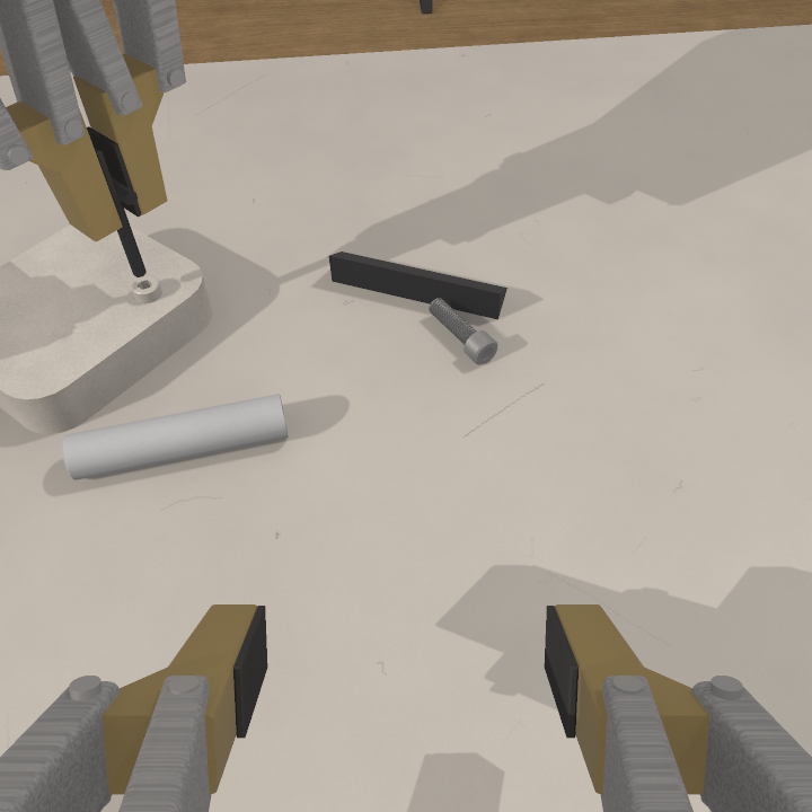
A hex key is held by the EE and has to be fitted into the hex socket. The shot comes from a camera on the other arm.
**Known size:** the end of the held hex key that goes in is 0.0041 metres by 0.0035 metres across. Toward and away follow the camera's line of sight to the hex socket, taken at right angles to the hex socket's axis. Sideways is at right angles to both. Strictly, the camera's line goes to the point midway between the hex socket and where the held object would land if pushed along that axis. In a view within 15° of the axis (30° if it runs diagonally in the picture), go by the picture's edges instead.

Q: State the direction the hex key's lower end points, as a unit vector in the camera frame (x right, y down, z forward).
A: [0.03, 0.65, 0.76]
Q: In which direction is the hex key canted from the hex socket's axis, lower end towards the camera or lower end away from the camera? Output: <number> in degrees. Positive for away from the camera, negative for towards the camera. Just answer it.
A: 0.0
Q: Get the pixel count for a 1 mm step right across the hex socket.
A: 3.3
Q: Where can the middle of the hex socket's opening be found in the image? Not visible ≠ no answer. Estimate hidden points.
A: [145, 284]
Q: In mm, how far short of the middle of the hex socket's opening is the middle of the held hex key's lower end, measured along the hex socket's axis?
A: 4 mm
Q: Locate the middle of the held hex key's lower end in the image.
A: [140, 273]
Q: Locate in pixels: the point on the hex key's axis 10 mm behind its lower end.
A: [130, 248]
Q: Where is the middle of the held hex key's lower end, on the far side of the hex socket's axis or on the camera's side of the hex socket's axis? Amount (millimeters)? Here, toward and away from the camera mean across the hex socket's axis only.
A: 1 mm to the far side
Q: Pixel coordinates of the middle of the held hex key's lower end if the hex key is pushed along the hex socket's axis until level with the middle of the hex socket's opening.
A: [143, 283]
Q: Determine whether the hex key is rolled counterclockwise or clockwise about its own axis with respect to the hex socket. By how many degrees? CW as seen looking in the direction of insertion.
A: Hard to tell from this view: somewhere between 21.0° clockwise and 12.0° counterclockwise. A closer look or another angle would help.
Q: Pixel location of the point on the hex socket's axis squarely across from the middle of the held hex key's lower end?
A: [141, 274]
